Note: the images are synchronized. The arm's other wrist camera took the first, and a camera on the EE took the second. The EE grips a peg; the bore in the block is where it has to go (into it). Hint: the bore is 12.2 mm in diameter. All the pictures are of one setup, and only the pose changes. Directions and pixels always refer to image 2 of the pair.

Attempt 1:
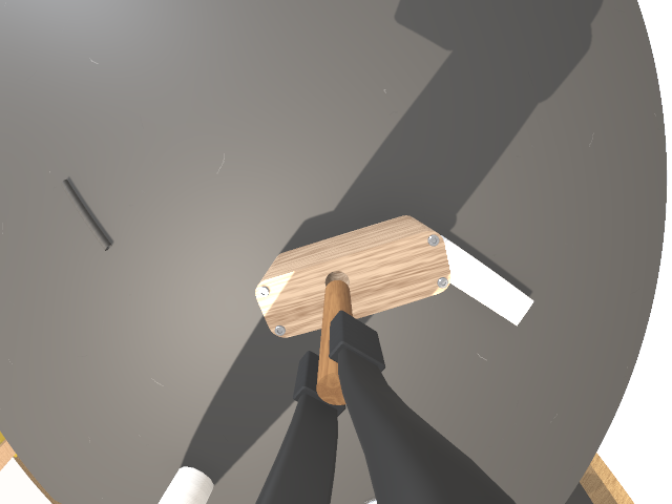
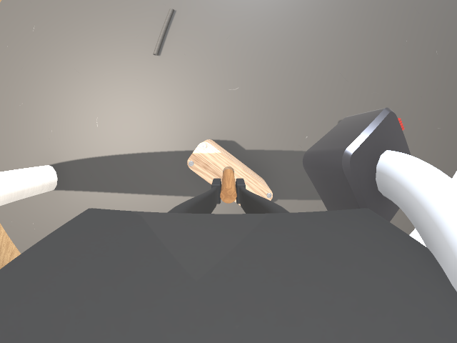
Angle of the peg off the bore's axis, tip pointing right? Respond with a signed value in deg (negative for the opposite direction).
0
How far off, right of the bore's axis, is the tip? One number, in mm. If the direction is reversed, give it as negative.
0.0
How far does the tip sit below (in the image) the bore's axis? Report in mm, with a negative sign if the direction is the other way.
0.0
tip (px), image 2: (228, 174)
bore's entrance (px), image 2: (228, 171)
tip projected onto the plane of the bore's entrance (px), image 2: (228, 171)
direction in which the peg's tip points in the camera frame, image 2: [0.00, -0.20, 0.98]

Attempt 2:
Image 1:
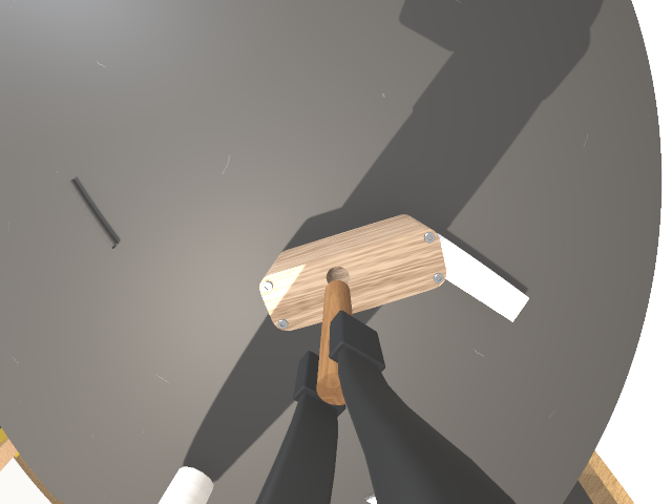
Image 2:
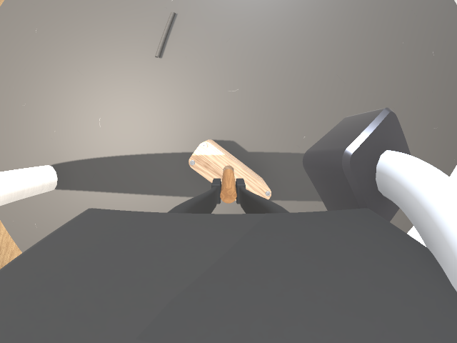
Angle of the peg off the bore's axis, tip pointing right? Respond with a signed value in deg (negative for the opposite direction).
0
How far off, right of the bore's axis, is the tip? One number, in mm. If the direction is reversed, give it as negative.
-0.1
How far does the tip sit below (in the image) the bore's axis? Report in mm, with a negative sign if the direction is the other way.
-0.3
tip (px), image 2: (228, 174)
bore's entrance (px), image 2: (228, 170)
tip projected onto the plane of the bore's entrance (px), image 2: (228, 170)
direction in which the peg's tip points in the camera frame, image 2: [0.00, -0.20, 0.98]

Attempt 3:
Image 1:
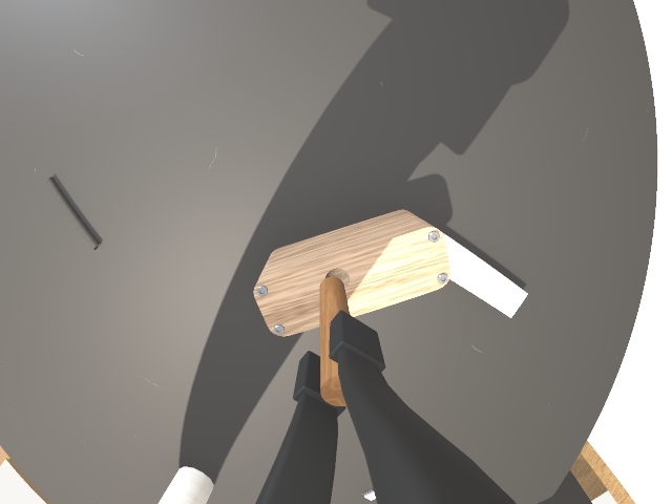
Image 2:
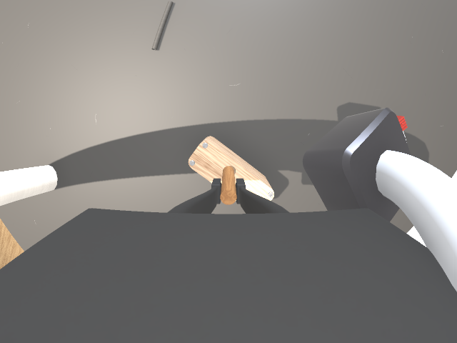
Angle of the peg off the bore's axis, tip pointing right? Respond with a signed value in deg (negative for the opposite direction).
0
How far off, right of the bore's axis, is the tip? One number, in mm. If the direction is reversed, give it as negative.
-1.6
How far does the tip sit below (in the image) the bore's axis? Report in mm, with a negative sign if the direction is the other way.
-2.5
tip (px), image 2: (228, 171)
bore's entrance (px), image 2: (230, 171)
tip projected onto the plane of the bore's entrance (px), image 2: (228, 169)
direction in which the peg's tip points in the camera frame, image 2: [0.00, -0.26, 0.97]
